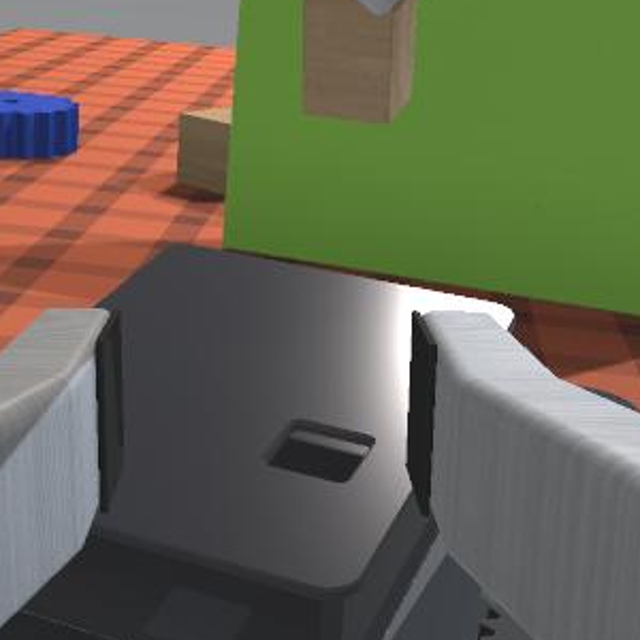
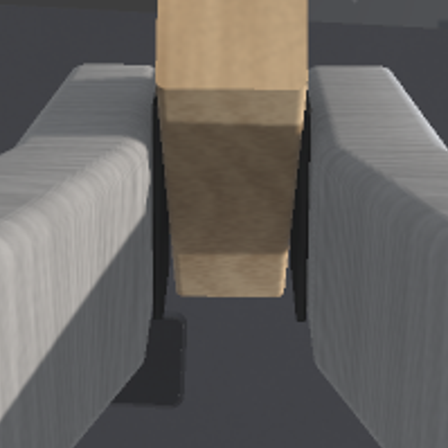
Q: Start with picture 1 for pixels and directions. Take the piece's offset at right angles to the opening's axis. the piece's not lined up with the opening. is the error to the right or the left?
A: to the right

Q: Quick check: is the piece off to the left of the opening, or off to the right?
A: It's off to the right.

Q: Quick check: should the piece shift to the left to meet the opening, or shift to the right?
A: It should shift to the left.

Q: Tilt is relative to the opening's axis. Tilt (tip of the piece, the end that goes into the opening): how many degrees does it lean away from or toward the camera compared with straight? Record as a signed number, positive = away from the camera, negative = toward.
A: 2.7°

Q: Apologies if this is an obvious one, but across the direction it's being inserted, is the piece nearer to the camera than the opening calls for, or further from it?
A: further

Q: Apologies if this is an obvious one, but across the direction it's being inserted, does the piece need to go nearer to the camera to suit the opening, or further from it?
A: nearer

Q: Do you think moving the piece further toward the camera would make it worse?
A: No
